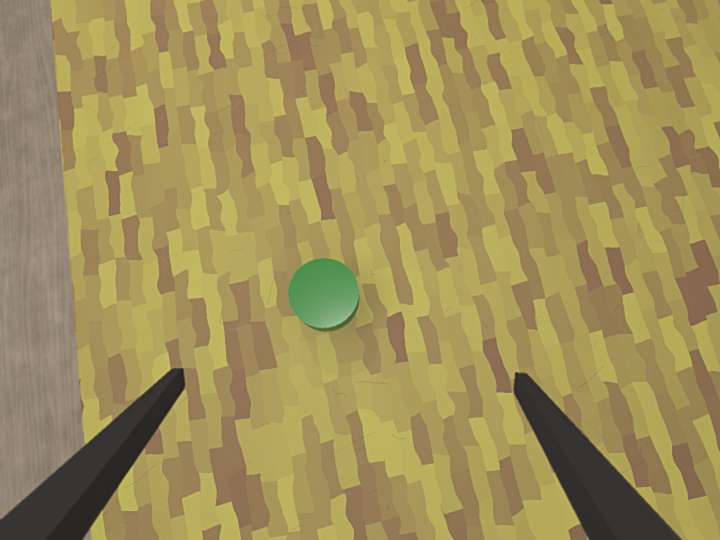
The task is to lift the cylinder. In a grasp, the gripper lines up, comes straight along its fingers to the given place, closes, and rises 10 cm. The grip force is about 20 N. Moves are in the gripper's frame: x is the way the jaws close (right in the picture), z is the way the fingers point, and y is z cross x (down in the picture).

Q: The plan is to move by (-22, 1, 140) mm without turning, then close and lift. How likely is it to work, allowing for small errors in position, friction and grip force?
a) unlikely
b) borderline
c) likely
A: b

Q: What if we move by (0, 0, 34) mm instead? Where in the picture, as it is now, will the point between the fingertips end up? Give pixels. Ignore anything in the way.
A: (351, 335)

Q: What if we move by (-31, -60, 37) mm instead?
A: (269, 184)

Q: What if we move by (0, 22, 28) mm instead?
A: (351, 393)

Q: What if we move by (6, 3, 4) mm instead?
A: (365, 381)
